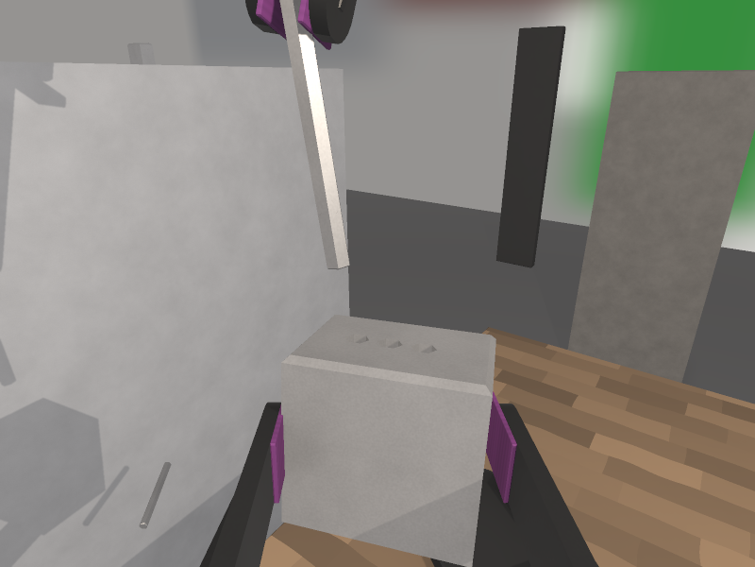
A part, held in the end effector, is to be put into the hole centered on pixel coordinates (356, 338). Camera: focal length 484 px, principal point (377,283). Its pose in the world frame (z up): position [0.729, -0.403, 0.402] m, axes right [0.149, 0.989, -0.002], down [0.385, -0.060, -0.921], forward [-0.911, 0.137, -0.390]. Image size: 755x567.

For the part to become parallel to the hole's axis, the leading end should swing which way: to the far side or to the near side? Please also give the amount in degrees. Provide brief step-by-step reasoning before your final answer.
If it were straight, the part would be seen about 77° from end-on
It's seen about 74° from end-on
Its back end leans 77 - 74 = 3° to the near side, so its leading end points to the far side
So: Near side, 3 degrees

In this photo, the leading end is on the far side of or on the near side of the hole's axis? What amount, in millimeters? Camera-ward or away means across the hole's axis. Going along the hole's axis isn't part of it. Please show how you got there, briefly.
Leading end at (338,266), hole at (356,338)
Gap along the axis ≈ 25.1 mm
Pushed straight in, it lands at (336,339)
Its miss has a component of 1.0 px to the near side
Scale that way ≈ 1.1 px/mm
Offset = 1.0 / 1.1 = 0.9 mm
So: Near side, 0.9 mm

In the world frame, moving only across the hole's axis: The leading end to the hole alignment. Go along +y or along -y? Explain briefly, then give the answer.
Move right ≈ 6.8 mm, along [0.11, 0.99, -0.06]
Move to the far side ≈ 1.0 mm, along [-0.99, 0.10, -0.14]
y: 6.8 × 0.99 + 1.0 × 0.1 = 6.8 mm
So: +y

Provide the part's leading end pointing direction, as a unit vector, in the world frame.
[0.09, 0.12, -0.99]

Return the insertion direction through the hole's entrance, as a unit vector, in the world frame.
[0.13, -0.07, -0.99]

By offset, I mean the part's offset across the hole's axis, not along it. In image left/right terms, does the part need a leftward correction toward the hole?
No

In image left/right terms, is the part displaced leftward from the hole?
Yes

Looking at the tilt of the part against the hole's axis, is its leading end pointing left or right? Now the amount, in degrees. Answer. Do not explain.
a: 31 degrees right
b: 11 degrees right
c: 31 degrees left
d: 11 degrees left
b

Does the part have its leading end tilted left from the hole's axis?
No

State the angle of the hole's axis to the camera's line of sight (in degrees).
68 degrees

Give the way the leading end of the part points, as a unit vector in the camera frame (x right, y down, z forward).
[0.14, 0.94, 0.32]

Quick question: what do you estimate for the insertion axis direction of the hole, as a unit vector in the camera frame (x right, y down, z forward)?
[-0.05, 0.96, 0.26]

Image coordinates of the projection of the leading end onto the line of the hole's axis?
(359,266)

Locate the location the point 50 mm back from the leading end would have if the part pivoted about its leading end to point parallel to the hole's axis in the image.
(343,101)

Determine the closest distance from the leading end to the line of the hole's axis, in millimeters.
6.8 mm

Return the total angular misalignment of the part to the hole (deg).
11 degrees
